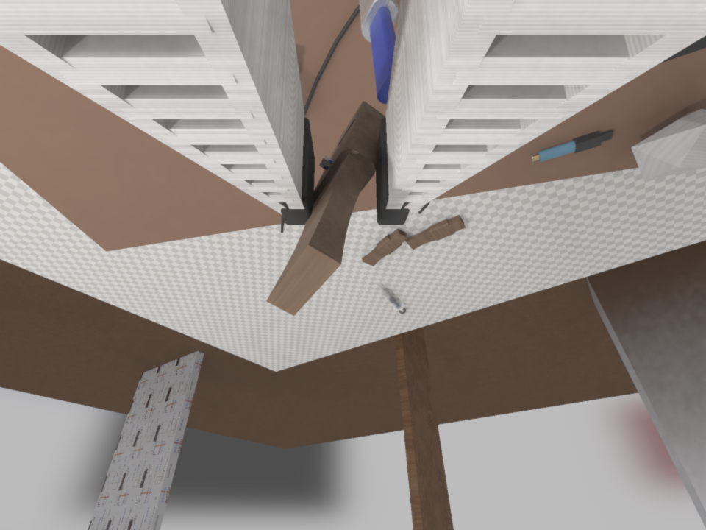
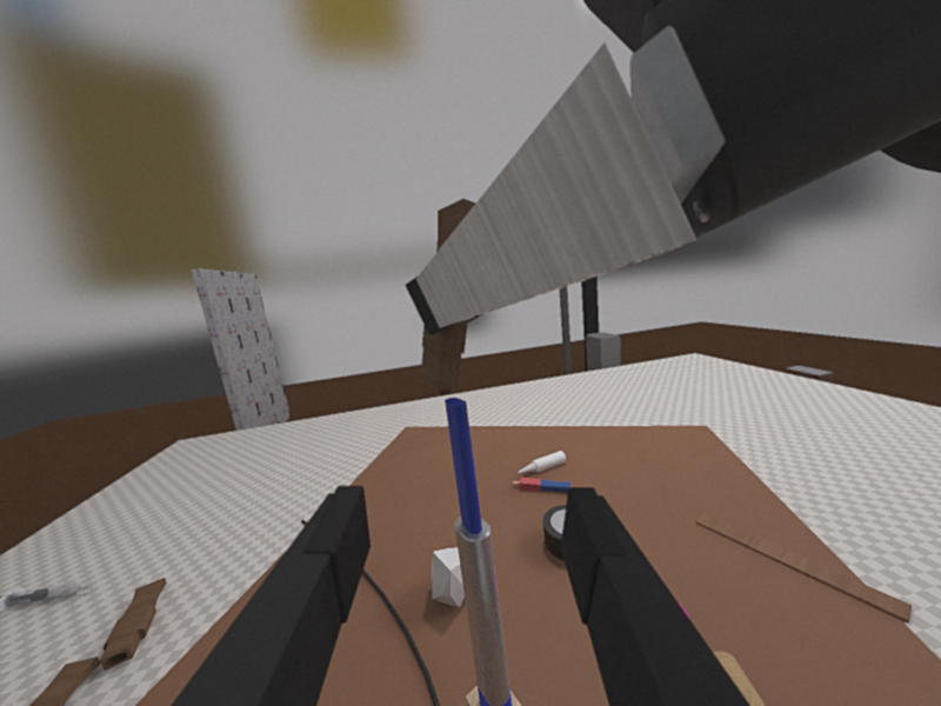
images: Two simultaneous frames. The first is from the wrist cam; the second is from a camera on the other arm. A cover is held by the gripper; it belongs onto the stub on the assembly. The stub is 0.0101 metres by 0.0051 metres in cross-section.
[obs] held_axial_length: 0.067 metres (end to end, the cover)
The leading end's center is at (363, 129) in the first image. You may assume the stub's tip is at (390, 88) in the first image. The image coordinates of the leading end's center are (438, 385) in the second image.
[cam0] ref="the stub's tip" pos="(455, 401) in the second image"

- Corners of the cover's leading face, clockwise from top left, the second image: (419, 381), (440, 381), (458, 388), (436, 389)

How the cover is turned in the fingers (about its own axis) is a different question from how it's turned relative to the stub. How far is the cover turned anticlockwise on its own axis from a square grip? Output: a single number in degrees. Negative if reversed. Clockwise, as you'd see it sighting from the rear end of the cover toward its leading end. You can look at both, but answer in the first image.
-31
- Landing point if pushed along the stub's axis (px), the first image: (363, 123)
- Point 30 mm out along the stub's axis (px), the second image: (444, 317)
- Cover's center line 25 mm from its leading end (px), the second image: (445, 320)
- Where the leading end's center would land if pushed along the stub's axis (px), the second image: (439, 392)

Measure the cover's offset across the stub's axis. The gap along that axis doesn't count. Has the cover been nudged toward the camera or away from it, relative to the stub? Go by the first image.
Away from it

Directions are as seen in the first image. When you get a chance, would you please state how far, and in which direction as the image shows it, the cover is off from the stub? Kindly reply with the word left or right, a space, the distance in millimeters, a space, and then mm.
left 9.3 mm

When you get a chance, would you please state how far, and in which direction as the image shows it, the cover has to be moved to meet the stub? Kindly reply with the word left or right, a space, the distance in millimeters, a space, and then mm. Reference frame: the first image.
right 9.3 mm

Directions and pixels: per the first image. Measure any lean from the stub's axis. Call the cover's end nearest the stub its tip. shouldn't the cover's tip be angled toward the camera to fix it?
yes

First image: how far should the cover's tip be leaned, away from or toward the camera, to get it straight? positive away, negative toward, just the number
-11°
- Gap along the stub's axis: 3.2 mm
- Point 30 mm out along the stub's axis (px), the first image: (400, 149)
